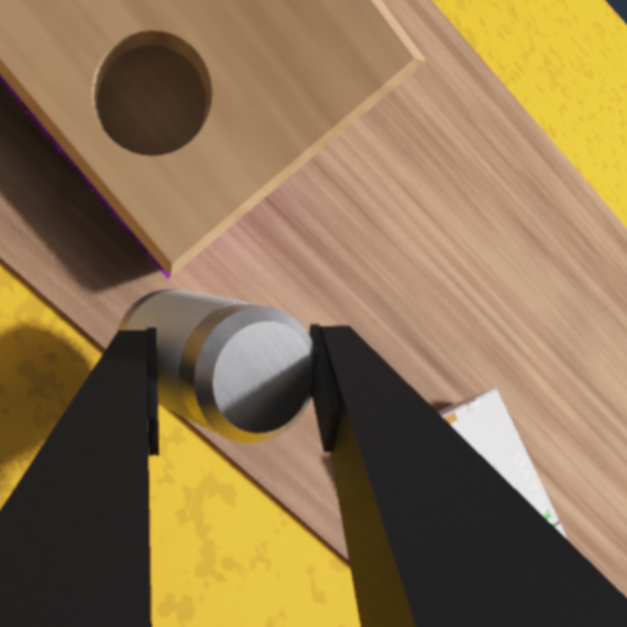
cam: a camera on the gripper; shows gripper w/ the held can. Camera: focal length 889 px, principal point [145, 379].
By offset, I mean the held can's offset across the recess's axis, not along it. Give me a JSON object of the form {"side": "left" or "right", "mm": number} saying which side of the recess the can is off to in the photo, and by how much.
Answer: {"side": "right", "mm": 2.1}
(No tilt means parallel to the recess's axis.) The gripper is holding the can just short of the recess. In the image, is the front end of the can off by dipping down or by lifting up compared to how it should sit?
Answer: down
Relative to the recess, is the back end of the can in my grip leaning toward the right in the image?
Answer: Yes
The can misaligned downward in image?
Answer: Yes
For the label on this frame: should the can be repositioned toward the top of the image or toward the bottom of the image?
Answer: Top
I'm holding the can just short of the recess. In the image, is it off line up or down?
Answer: down
